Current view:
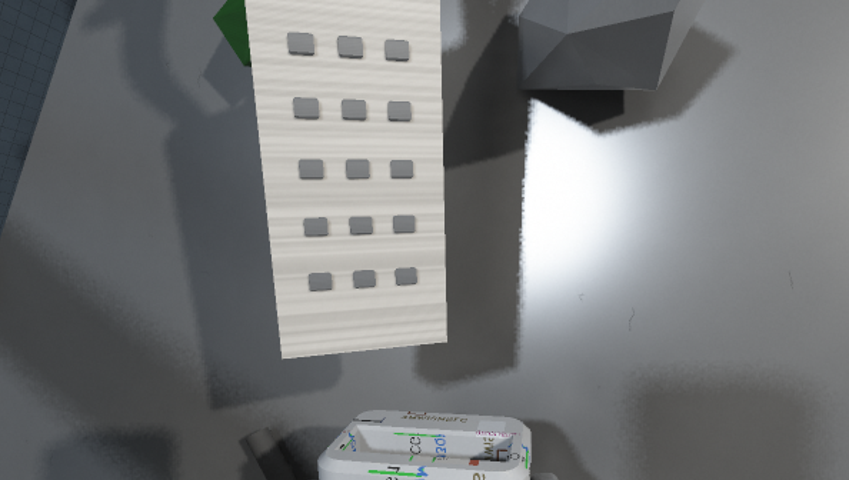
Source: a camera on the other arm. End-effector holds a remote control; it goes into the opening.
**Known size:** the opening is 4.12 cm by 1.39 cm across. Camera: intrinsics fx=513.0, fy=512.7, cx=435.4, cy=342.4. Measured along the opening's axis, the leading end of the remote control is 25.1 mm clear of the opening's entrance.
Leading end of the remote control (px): (363, 344)
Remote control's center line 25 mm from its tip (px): (357, 242)
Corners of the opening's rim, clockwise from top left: (358, 426), (509, 435), (505, 460), (339, 448)
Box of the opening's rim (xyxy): [339, 426, 509, 460]
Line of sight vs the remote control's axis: 76°
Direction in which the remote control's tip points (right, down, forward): [0.03, 0.97, 0.25]
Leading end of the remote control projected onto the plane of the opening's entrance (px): (369, 437)
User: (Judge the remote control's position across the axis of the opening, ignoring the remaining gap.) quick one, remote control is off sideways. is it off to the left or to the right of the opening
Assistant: to the left
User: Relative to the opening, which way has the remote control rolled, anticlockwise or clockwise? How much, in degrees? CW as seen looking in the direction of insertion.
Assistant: 29° anticlockwise
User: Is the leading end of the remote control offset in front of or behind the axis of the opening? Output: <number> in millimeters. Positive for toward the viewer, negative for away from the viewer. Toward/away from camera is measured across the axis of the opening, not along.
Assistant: -5
